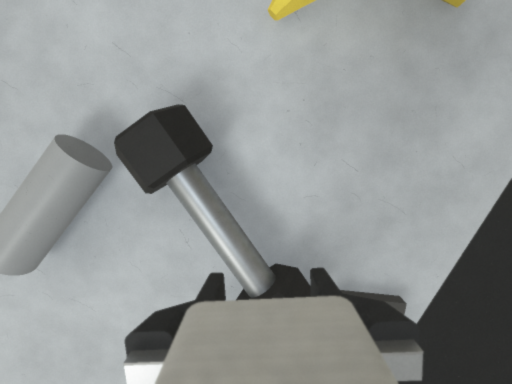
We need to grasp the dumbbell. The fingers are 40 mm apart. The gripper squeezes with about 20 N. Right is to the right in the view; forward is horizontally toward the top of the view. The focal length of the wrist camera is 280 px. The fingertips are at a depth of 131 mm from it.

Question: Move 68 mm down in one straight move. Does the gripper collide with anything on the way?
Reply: Yes

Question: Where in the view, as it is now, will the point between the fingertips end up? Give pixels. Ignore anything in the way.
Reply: (265, 237)

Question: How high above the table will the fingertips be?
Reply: 27 mm

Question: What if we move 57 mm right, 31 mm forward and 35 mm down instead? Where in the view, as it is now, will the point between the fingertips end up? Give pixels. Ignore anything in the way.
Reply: (366, 205)

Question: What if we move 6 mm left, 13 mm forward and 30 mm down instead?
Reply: (256, 238)

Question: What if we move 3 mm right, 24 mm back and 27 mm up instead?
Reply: (277, 377)

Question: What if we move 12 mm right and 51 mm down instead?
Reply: (284, 246)

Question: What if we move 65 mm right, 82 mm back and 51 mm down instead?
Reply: (359, 360)

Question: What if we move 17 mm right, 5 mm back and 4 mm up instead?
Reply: (305, 300)

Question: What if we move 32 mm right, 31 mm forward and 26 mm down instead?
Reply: (326, 208)

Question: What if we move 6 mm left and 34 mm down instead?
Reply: (256, 256)
